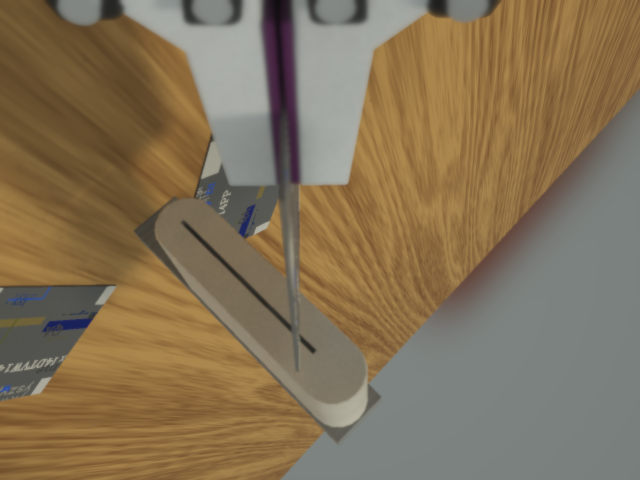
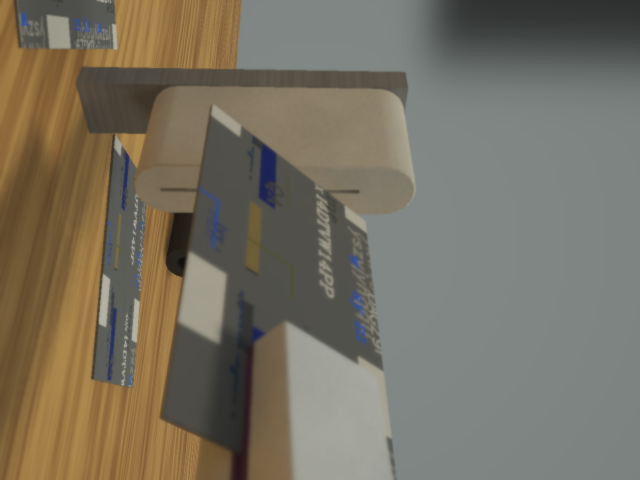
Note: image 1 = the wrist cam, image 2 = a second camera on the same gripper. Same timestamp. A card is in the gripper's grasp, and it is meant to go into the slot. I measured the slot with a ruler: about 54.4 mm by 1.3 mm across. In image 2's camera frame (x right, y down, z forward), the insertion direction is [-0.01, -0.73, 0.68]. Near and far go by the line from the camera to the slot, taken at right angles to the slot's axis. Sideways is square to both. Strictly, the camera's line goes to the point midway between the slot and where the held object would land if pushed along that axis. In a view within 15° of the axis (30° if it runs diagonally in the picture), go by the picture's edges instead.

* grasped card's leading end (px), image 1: (297,272)
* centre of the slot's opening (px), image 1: (245,283)
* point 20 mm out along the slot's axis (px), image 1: (231,255)
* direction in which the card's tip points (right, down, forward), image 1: [-0.01, 0.44, 0.90]
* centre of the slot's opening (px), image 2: (260,190)
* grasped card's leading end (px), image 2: (293,167)
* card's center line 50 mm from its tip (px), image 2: (294,314)
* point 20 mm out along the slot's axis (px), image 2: (256,244)
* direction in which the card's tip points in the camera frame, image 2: [-0.03, -0.68, 0.73]
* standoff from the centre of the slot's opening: 3.4 mm
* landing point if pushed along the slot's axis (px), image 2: (294,159)
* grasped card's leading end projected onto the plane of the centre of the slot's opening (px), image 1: (298,277)
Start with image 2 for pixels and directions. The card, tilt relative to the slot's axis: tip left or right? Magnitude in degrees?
left, 0.7 degrees
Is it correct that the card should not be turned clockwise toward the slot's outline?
Yes
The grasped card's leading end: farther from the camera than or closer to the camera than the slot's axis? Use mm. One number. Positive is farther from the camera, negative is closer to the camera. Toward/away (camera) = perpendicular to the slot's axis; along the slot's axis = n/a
-12.0
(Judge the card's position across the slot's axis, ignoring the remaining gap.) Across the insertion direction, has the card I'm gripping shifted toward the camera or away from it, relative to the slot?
It has shifted toward the camera.
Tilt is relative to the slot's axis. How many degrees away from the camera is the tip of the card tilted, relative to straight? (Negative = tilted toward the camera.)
4.6°
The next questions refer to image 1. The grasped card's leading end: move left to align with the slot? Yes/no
yes
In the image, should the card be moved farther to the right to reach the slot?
No
